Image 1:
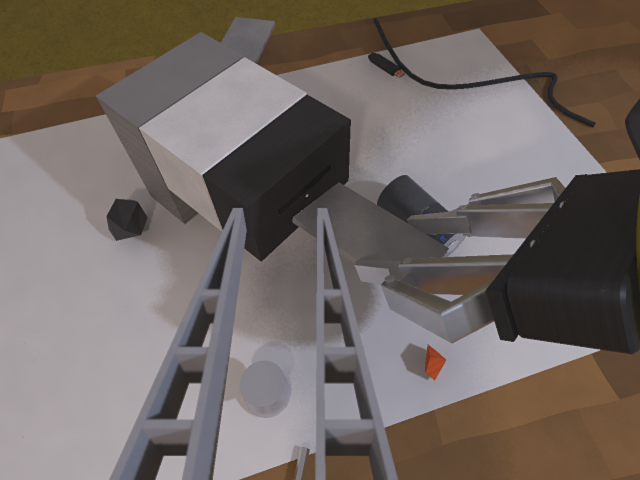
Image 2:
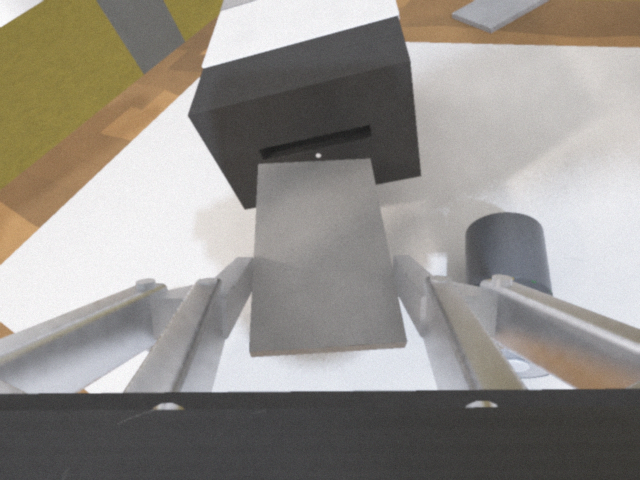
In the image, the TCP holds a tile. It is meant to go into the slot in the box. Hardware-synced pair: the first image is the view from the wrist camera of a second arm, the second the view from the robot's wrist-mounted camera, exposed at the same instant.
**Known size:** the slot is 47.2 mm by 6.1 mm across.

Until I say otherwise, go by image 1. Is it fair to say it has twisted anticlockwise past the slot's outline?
No
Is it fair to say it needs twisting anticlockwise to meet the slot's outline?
Yes
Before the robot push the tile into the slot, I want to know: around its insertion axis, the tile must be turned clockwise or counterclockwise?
Counterclockwise
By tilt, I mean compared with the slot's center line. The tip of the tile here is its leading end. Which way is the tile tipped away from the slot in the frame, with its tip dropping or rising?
dropping
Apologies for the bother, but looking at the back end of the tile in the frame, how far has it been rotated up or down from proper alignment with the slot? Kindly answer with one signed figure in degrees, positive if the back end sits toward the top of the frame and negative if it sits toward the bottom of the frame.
+2°
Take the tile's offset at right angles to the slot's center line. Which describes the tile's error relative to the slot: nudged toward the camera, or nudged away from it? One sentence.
It's nudged away from the camera.
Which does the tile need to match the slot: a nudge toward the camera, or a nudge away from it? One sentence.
It needs a nudge toward the camera.
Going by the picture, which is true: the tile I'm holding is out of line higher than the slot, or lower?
lower
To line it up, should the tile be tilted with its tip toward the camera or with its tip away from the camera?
Tilt it 3° with its tip away from the camera.
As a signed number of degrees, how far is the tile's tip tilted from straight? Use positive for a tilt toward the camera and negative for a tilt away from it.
+3°
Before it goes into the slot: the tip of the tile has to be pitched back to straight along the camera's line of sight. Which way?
Away from the lens
